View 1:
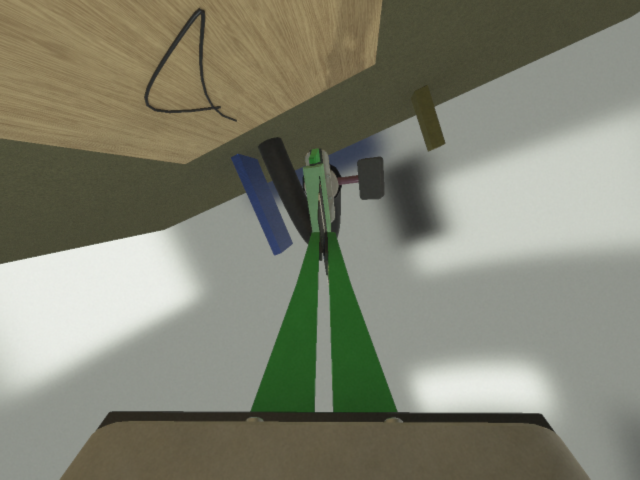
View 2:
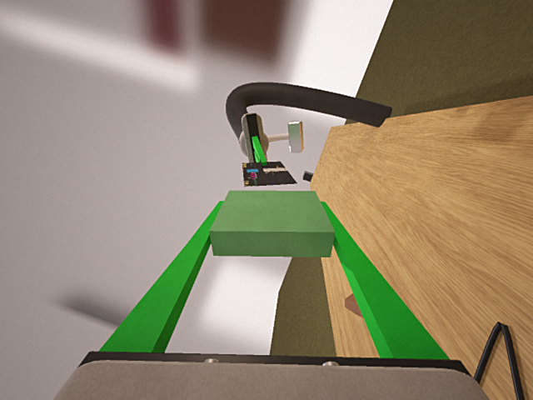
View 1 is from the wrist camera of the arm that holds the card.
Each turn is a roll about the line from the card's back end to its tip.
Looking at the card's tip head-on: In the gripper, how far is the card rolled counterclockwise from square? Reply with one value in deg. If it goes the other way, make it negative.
-7
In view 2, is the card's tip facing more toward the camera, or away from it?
toward
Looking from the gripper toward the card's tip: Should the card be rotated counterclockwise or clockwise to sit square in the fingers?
clockwise
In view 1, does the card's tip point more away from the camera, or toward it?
away
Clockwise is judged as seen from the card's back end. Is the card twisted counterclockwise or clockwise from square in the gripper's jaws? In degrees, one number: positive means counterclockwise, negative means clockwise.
+7
